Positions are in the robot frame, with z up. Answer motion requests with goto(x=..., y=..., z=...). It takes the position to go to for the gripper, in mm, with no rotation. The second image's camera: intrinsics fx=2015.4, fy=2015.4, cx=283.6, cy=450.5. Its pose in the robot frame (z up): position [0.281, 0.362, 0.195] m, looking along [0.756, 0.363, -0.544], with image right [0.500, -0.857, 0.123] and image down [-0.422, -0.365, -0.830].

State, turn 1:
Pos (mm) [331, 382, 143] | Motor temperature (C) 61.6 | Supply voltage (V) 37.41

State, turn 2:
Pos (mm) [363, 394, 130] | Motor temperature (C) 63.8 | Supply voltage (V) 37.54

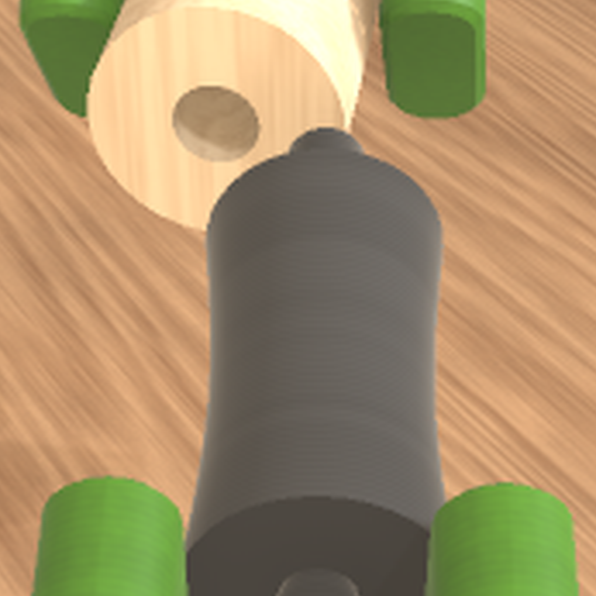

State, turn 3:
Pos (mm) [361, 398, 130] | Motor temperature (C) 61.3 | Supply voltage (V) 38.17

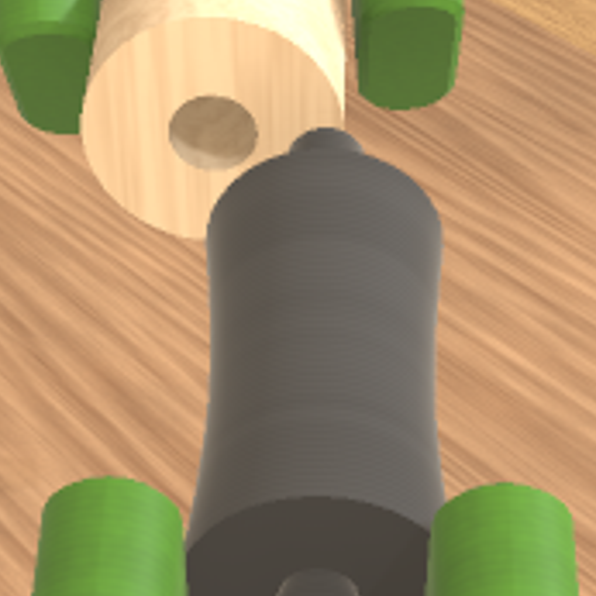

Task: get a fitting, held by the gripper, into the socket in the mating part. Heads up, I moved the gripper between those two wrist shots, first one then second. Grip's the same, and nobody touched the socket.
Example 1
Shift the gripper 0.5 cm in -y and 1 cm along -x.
goto(x=351, y=393, z=130)
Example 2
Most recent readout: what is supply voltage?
38.17 V
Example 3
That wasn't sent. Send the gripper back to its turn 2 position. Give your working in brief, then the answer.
Now at [361, 398, 130]
Move by [2, -4, 0]
x: 361 + 2 = 363
y: 398 - 4 = 394
z: 130 + 0 = 130
=> goto(x=363, y=394, z=130)
